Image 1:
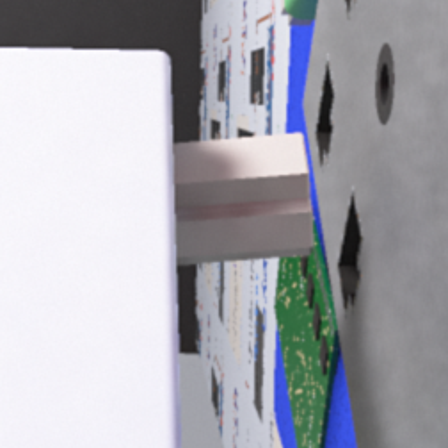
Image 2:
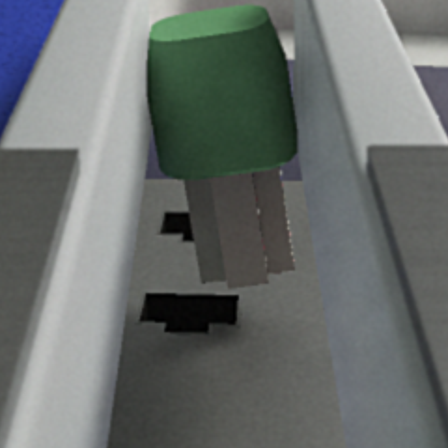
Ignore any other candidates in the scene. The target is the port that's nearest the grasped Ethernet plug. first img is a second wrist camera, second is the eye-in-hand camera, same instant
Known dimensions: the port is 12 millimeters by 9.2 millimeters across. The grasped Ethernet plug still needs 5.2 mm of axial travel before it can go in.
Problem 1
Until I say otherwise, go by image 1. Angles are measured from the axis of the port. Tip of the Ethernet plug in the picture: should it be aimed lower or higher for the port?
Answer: lower

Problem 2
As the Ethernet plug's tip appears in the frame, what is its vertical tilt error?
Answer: Tip tilted up

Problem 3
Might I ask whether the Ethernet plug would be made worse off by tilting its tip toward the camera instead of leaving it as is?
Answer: Yes

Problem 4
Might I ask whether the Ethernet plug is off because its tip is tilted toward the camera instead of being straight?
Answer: Yes

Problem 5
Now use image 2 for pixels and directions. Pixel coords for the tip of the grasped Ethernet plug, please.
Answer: (247, 265)

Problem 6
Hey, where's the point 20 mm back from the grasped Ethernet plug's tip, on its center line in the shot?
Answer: (223, 116)

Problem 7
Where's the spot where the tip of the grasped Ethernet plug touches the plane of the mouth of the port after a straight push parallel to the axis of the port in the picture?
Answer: (247, 303)

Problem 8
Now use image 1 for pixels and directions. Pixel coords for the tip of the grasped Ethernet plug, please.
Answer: (307, 194)

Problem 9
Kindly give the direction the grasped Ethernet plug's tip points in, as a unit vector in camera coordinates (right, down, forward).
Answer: [0.99, -0.08, -0.08]

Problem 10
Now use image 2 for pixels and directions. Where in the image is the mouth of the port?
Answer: (189, 308)

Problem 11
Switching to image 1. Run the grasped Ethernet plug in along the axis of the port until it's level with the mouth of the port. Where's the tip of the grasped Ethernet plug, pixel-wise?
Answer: (356, 195)

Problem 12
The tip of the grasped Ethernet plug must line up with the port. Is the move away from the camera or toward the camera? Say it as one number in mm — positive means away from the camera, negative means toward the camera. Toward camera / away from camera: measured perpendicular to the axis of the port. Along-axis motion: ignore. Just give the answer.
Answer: 4.0

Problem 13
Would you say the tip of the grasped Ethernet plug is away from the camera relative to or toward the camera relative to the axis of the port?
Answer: Toward

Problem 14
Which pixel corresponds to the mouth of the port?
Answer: (349, 252)

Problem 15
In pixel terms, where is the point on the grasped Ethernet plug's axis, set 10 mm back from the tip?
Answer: (214, 201)

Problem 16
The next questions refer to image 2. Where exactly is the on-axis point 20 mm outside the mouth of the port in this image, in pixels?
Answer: (187, 160)

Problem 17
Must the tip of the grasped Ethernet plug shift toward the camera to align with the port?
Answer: Yes
